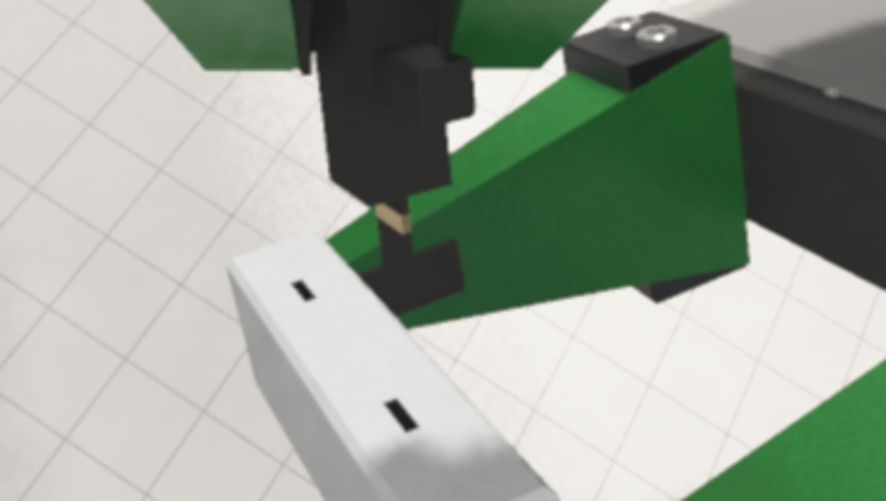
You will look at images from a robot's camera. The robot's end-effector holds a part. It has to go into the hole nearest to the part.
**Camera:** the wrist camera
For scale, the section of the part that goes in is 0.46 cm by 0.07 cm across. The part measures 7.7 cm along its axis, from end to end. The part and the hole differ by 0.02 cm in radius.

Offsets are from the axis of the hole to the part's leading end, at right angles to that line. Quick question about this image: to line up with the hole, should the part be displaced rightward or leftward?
It should be displaced leftward.
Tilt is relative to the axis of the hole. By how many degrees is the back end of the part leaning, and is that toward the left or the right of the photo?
5°, toward the right.
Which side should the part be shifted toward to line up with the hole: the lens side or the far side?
the far side
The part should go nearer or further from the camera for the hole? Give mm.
Further, 3 mm.
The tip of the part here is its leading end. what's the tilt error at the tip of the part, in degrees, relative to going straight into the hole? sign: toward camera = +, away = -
+2°
